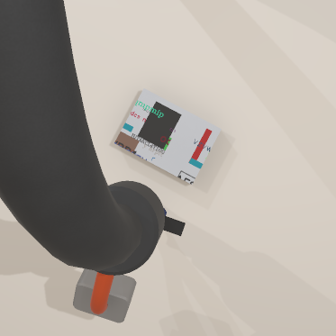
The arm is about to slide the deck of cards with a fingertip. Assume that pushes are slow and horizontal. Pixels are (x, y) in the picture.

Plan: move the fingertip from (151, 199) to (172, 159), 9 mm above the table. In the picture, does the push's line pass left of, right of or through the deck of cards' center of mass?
Right of it

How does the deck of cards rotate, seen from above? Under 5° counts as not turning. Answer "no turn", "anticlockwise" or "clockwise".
anticlockwise
